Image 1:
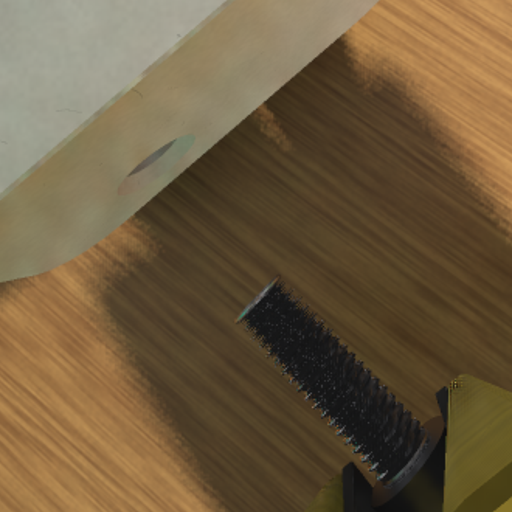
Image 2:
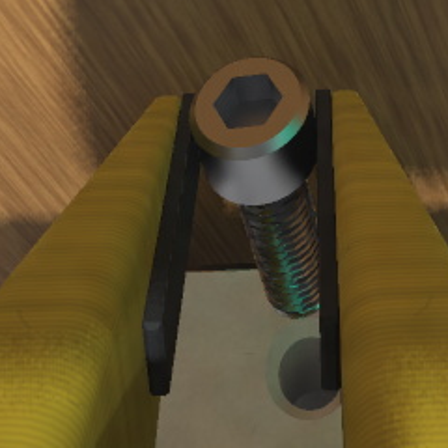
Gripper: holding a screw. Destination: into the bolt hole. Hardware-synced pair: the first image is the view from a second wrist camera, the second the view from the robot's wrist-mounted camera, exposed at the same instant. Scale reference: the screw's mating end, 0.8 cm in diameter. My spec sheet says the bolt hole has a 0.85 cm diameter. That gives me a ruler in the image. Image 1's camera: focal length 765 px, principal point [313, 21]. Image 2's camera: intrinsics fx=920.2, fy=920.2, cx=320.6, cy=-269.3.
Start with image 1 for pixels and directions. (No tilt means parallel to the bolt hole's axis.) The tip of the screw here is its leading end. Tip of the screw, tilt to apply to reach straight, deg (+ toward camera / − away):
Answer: -3°
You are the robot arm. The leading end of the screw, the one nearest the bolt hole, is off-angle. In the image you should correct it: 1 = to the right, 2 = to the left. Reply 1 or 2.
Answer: 1
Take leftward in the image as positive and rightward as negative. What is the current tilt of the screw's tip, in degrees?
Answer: 6°
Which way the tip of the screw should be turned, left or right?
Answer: It should be turned to the right.
